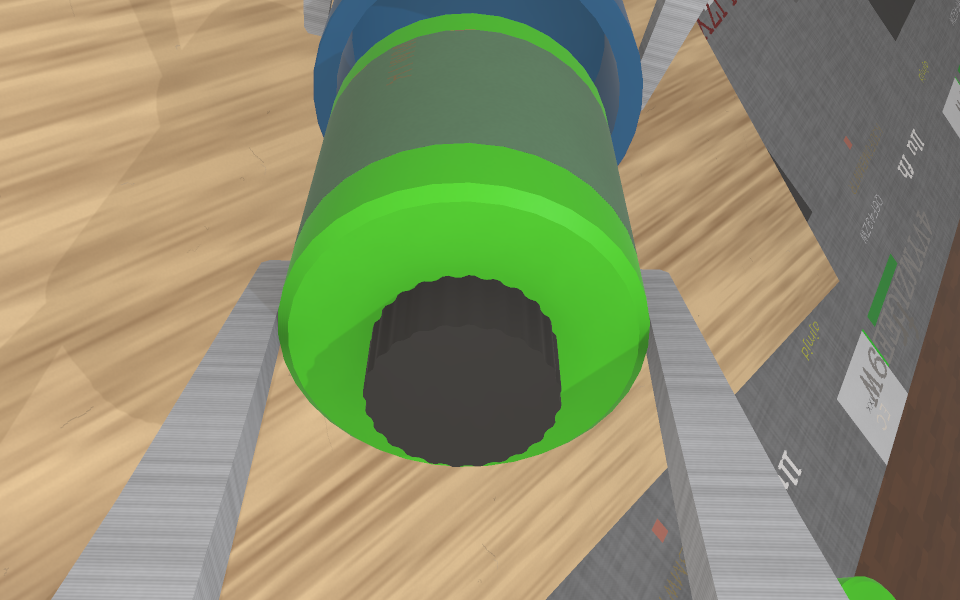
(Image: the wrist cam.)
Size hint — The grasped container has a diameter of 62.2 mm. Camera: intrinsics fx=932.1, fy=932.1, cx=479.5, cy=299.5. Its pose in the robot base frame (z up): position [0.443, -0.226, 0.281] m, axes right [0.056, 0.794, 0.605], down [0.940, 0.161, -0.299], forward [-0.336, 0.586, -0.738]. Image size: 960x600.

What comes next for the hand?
Shift the grasped container 2 mm to the right. Then push it straight in.

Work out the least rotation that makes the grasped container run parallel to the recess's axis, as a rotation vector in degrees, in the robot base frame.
[0, 0, 0]

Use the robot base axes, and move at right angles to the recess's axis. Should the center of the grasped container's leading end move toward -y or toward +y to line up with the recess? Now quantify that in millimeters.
+y, 1 mm

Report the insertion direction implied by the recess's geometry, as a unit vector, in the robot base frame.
[-0.85, 0.36, -0.39]

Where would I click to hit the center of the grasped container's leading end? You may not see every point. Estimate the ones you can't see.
(468, 144)

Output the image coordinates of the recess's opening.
(477, 103)

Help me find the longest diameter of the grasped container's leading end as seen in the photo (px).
259 px

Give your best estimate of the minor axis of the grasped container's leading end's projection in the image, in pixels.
229 px

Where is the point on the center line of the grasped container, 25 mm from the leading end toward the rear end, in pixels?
(467, 204)

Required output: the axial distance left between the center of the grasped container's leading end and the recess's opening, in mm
17 mm

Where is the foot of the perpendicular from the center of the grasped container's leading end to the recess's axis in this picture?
(477, 137)

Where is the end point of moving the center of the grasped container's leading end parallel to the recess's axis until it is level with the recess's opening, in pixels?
(469, 109)

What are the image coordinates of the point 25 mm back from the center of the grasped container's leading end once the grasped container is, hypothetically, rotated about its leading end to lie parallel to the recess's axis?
(467, 204)
